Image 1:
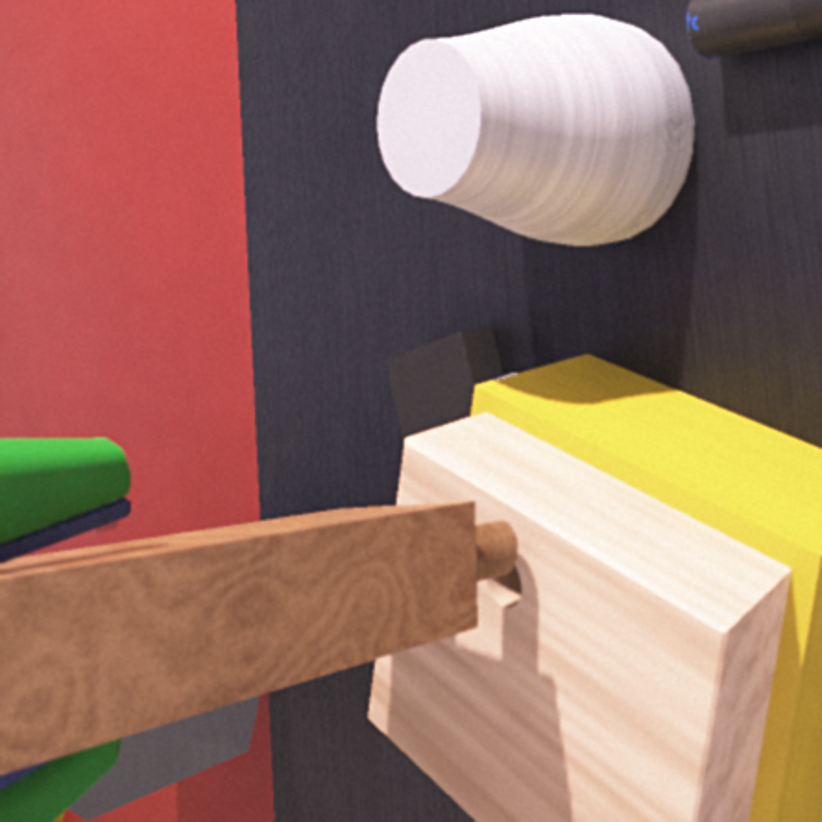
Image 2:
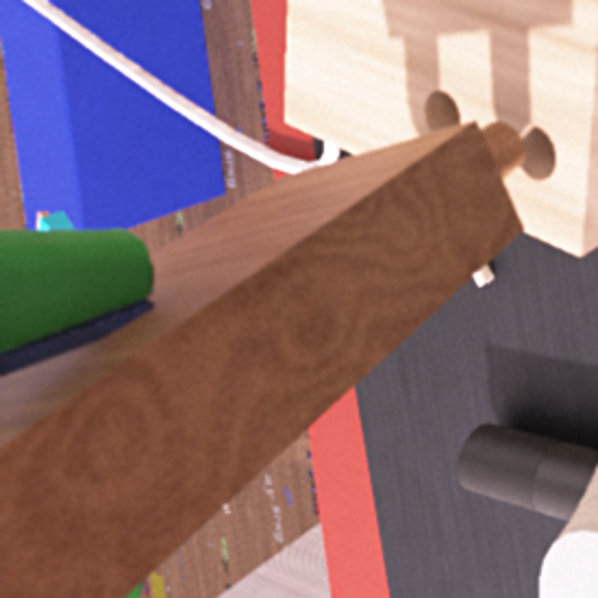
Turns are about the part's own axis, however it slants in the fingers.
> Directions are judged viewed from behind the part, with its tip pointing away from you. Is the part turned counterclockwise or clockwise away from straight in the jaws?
Counterclockwise
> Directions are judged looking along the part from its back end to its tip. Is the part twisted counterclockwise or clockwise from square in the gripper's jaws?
Counterclockwise
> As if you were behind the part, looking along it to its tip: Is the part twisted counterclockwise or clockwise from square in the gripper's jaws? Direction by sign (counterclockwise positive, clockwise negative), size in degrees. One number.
24.9
